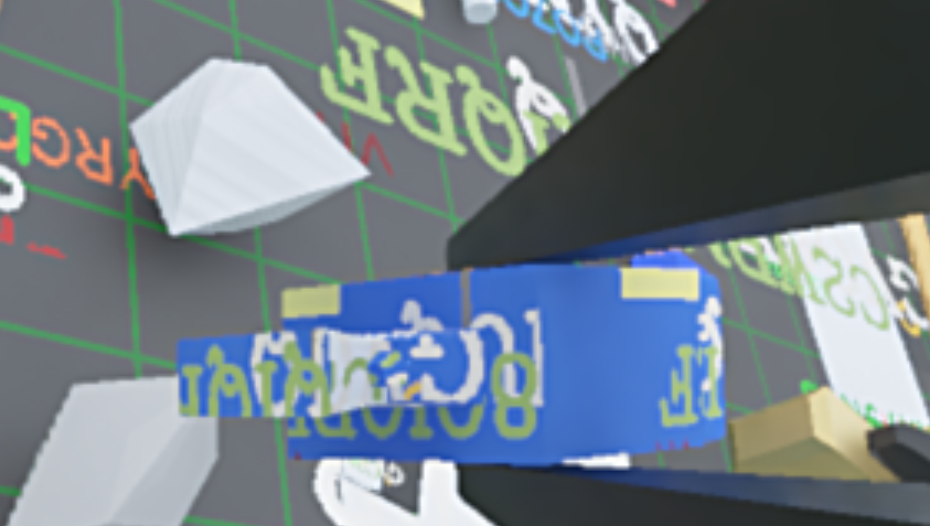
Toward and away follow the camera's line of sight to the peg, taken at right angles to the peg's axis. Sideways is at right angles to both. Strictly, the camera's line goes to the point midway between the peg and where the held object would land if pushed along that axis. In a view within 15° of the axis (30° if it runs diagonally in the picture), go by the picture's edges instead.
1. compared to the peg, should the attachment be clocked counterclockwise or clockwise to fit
counterclockwise
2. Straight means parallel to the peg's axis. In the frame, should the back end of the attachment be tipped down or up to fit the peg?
up
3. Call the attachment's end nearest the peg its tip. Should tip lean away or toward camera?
toward
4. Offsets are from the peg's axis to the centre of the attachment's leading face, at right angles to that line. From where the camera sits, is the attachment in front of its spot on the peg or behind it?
behind
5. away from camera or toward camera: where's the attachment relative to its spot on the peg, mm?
away from camera, 4 mm
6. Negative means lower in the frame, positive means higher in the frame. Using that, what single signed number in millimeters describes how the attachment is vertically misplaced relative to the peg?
-4 mm
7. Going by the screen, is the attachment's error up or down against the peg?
The error is down on the screen.
